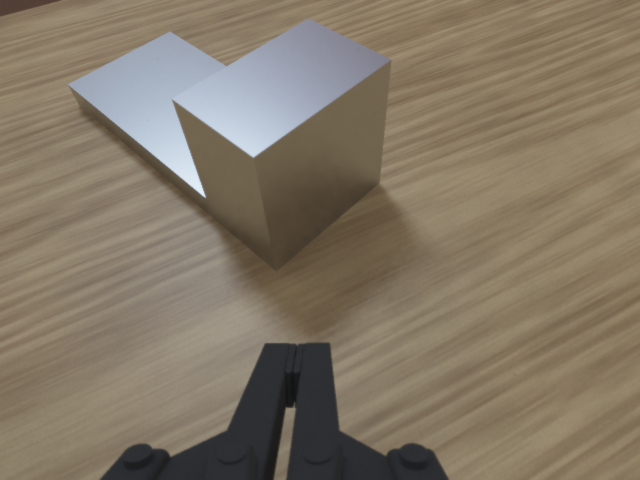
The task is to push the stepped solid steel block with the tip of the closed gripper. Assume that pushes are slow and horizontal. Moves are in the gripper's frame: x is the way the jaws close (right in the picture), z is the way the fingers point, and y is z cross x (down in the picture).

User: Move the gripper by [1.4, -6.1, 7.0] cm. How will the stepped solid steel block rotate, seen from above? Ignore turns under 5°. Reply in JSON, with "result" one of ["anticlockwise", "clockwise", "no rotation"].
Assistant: {"result": "anticlockwise"}

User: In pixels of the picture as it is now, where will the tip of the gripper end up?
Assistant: [343, 117]

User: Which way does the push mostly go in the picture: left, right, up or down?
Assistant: up
